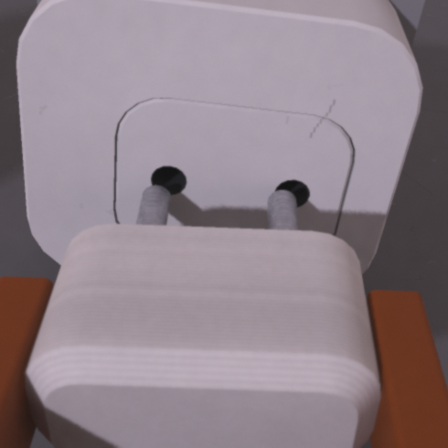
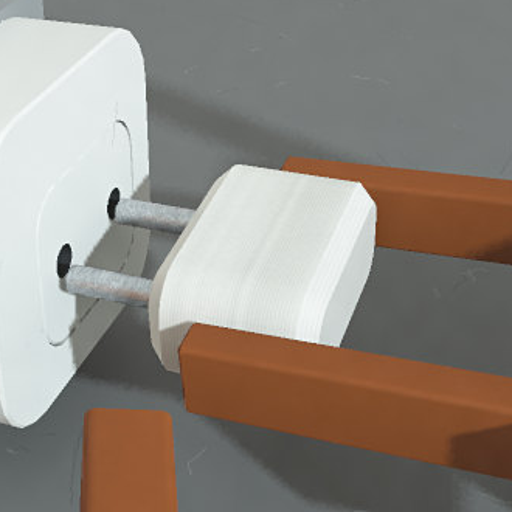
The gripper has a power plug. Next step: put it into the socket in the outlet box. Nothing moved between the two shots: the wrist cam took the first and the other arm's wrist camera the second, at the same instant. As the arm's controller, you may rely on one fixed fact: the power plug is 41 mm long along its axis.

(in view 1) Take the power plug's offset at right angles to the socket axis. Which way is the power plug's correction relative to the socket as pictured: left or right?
Right
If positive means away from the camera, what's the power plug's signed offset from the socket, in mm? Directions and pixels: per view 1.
+0.9 mm
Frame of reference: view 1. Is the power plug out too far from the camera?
Yes
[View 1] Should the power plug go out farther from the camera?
No
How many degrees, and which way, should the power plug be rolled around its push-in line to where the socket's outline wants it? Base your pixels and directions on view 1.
5° clockwise.
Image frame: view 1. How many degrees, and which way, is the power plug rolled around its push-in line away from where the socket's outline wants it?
5° counterclockwise.
